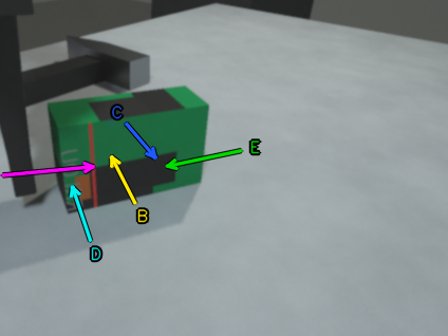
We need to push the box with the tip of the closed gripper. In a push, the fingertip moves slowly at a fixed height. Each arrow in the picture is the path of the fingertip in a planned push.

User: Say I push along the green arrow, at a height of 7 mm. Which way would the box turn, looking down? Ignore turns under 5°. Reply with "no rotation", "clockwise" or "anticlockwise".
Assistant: no rotation

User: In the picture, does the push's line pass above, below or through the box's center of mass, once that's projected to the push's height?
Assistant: Through it

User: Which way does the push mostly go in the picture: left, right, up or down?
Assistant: left

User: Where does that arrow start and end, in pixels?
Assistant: From [240, 150] to [167, 166]
